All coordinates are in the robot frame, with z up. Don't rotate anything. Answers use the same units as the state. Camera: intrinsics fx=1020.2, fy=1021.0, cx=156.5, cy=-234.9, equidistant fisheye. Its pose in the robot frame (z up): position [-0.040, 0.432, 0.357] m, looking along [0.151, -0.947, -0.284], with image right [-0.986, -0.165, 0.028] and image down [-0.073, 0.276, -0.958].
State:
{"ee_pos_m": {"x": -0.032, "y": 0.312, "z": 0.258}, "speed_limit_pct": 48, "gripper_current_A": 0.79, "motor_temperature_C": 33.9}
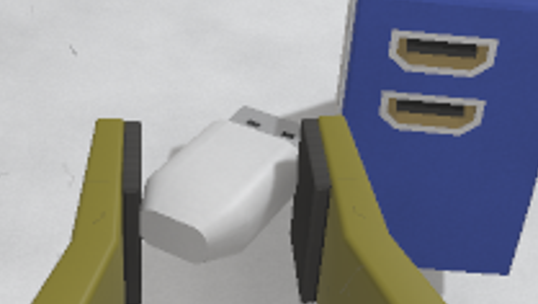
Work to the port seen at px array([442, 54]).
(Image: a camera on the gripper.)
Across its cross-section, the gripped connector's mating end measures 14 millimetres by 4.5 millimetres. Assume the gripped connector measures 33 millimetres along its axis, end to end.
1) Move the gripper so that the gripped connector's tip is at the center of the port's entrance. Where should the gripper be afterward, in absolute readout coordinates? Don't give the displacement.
{"x": -0.056, "y": 0.309, "z": 0.272}
